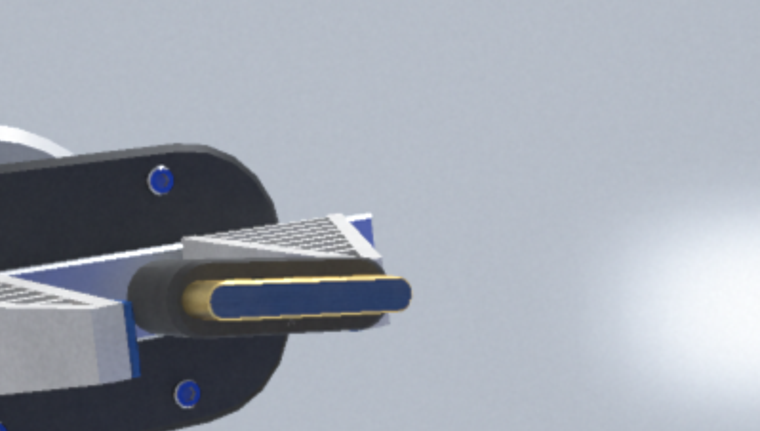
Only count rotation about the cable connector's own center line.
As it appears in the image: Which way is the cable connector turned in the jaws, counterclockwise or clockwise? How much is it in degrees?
7° clockwise

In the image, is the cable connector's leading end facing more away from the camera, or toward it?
toward

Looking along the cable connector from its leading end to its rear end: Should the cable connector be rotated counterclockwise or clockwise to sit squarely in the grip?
counterclockwise

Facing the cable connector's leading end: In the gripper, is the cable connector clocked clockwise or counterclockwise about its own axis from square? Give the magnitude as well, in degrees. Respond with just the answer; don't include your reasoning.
7° clockwise
